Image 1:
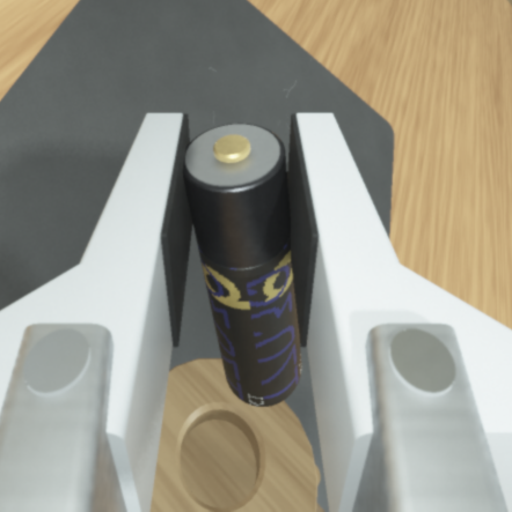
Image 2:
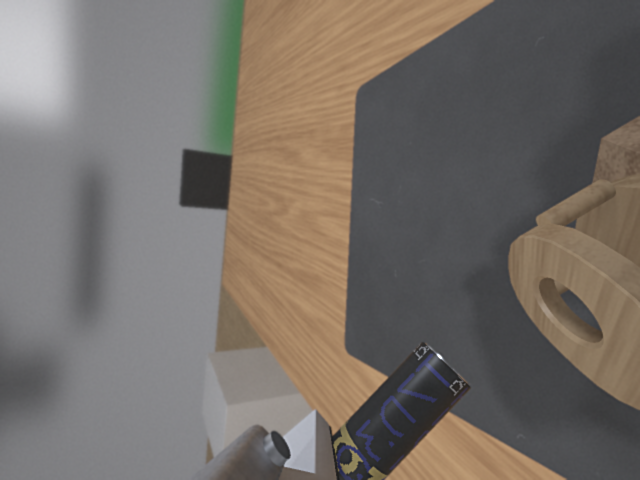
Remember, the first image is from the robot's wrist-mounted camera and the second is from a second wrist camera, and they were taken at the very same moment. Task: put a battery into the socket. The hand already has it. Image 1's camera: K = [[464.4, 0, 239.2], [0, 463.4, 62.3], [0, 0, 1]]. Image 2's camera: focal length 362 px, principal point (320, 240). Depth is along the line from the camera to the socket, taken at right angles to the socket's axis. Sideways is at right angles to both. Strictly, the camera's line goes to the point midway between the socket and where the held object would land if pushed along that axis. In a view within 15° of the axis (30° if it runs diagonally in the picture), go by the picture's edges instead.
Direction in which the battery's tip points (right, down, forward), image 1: [0.11, 0.88, 0.46]
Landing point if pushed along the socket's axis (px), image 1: (236, 445)

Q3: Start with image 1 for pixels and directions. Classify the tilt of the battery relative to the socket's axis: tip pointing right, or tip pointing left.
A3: Right

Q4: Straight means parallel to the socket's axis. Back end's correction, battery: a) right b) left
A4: a
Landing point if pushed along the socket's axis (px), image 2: (553, 298)
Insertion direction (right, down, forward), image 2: [0.86, -0.50, 0.02]
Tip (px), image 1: (262, 365)
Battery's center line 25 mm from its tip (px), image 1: (250, 275)
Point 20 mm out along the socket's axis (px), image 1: (237, 400)
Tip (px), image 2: (446, 363)

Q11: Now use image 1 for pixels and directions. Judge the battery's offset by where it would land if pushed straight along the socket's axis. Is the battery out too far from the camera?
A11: Yes

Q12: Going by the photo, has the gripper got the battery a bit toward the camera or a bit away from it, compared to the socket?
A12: A bit away from the camera, 2.5 mm.
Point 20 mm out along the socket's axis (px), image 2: (491, 355)
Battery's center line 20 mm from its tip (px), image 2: (388, 424)

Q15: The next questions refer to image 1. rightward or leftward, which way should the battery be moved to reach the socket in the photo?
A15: leftward

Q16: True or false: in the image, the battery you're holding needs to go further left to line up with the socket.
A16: True
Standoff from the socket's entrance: 29.7 mm

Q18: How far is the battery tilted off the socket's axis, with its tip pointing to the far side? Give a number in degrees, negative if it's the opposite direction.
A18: +6

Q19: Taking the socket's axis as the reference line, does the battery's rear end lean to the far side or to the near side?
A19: Near side
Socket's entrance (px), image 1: (221, 452)

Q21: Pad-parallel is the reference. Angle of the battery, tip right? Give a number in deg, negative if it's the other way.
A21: +6
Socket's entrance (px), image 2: (564, 311)

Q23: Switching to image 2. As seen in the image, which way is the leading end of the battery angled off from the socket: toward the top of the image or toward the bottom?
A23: top

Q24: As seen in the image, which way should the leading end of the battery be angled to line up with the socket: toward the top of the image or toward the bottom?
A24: bottom
